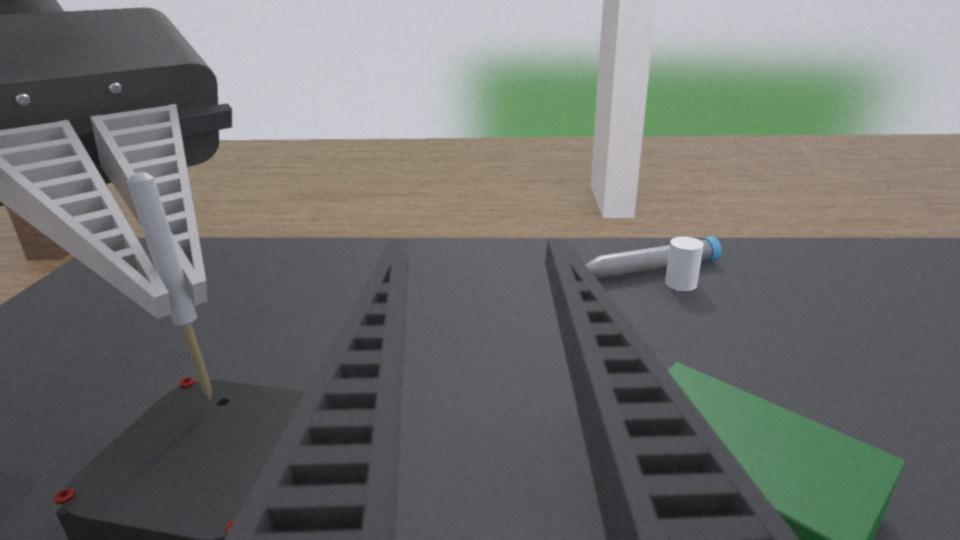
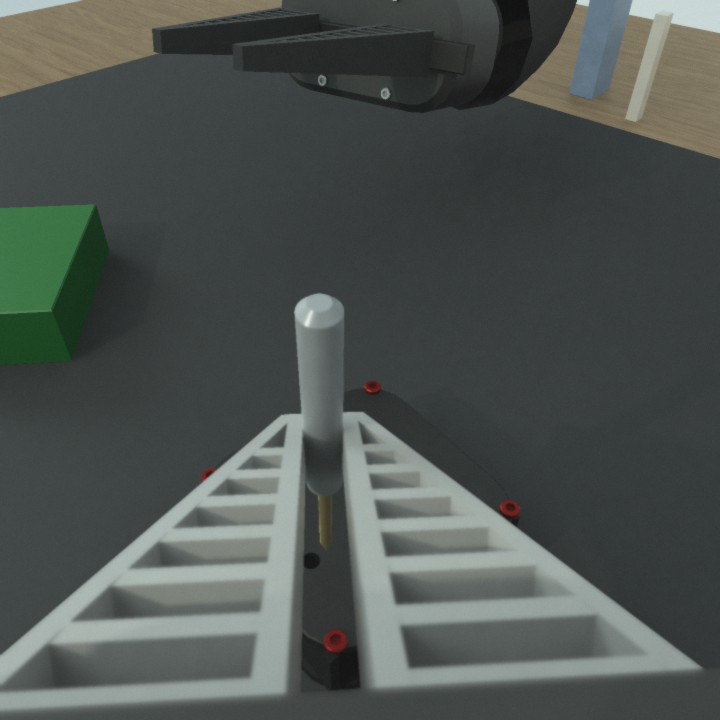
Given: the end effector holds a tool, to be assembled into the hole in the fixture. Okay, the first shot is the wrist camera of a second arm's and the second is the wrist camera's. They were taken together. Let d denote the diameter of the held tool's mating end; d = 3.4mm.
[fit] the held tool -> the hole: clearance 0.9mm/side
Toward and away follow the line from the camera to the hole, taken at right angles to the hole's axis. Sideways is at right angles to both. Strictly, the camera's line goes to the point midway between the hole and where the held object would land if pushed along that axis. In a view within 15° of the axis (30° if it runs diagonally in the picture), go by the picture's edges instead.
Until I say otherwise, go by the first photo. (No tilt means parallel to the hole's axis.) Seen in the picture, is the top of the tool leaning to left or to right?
left

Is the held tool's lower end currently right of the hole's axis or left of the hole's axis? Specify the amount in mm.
4.2 mm left

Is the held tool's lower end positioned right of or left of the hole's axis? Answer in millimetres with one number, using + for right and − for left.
-4.2

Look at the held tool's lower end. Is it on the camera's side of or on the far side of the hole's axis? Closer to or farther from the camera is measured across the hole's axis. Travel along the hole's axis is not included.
camera's side

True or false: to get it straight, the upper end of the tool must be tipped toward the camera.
True

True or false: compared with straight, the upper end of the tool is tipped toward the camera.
False

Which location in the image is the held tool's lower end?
[210, 399]

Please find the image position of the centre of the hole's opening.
[222, 402]

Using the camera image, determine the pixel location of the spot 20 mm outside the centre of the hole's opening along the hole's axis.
[212, 362]

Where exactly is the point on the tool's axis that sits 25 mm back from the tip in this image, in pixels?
[193, 346]

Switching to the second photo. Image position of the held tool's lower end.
[326, 549]

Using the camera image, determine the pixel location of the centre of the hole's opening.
[311, 560]

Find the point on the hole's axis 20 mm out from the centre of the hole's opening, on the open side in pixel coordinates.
[307, 520]

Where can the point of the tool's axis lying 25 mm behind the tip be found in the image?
[325, 504]

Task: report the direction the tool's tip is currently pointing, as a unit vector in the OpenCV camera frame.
[-0.02, 0.67, 0.75]

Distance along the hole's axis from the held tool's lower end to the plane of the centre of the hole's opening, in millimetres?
4.3 mm

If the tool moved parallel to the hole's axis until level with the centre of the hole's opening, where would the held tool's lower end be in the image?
[326, 557]

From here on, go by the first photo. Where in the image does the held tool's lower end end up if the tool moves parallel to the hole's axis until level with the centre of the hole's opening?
[212, 407]
